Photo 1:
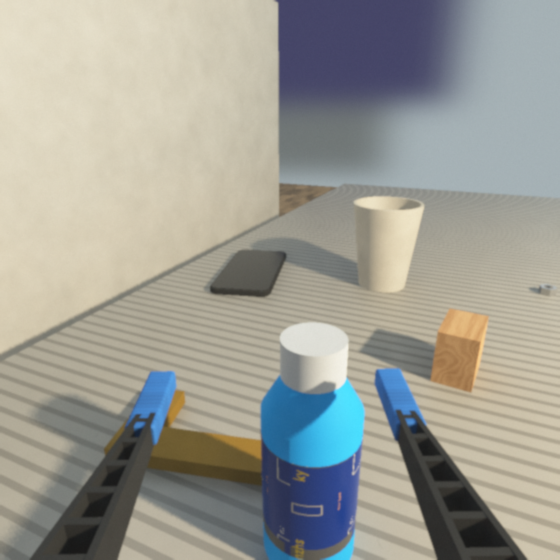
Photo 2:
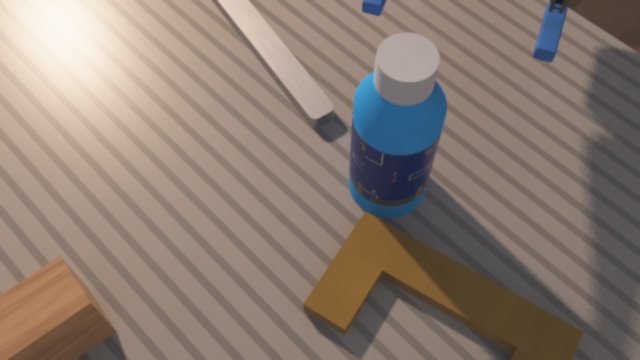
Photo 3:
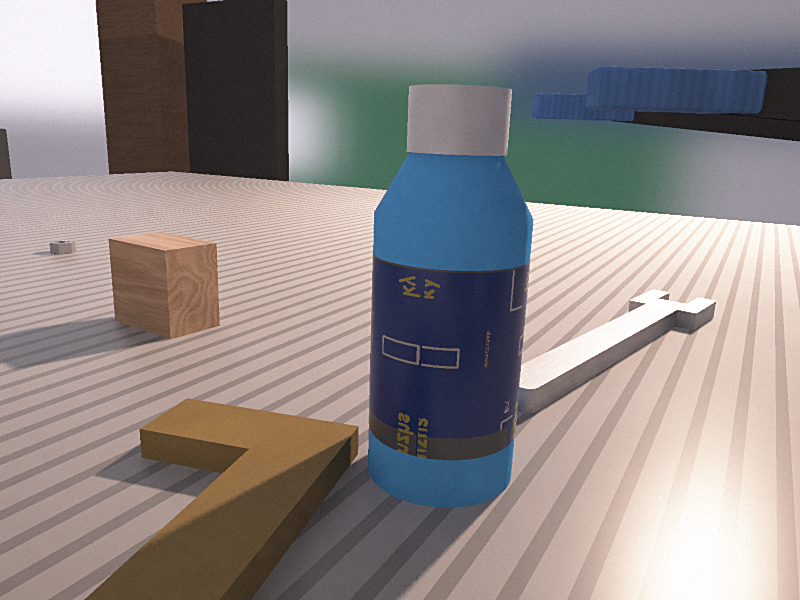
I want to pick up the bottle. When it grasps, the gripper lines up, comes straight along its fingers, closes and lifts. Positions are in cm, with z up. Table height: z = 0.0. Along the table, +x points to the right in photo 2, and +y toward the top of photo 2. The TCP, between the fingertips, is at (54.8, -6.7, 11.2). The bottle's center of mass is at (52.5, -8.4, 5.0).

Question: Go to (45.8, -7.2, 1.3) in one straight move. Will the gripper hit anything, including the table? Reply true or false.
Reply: true
